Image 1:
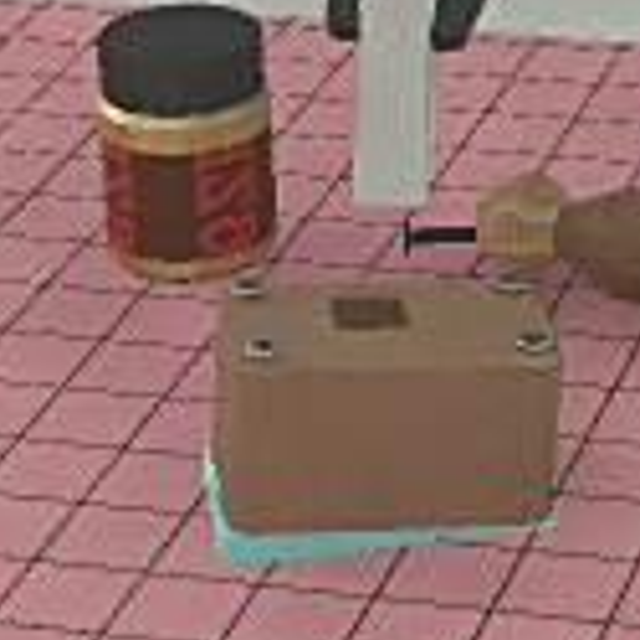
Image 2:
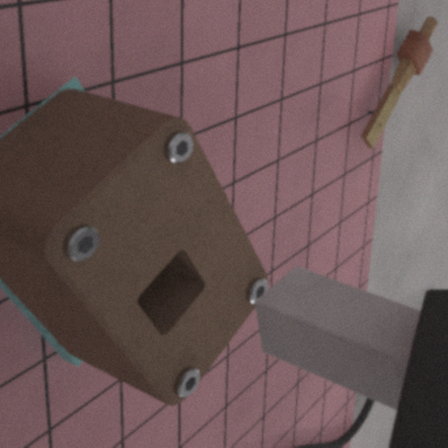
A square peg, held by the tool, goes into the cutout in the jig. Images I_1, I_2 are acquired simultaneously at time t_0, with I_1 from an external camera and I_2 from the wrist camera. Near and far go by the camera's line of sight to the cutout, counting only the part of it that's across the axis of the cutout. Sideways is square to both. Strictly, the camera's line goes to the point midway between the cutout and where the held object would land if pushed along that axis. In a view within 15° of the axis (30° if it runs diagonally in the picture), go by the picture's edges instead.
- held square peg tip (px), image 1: (392, 193)
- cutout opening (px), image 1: (370, 312)
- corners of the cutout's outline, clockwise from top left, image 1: (327, 297), (402, 295), (412, 328), (337, 330)
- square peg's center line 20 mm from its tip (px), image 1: (397, 88)
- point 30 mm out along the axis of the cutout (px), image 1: (378, 158)
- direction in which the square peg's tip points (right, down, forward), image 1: [-0.08, 0.95, 0.31]
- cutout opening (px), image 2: (173, 292)
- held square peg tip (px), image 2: (277, 307)
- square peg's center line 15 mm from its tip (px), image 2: (341, 332)
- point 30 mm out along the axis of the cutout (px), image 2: (287, 340)
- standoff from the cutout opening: 25.1 mm
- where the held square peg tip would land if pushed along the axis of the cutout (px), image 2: (183, 269)
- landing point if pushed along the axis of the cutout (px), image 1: (385, 322)

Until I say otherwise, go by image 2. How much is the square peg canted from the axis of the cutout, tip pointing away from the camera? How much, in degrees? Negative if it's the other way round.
0

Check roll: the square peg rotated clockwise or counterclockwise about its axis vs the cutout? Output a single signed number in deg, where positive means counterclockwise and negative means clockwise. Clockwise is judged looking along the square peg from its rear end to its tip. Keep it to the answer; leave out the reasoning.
-18

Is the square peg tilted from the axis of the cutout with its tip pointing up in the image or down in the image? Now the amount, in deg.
0 degrees

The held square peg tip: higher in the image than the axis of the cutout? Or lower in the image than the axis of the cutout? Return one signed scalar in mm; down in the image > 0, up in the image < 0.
-4.9

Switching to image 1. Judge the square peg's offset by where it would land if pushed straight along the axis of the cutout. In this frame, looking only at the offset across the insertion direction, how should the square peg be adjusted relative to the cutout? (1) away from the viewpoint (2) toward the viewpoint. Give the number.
1

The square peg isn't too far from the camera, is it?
No, it isn't.
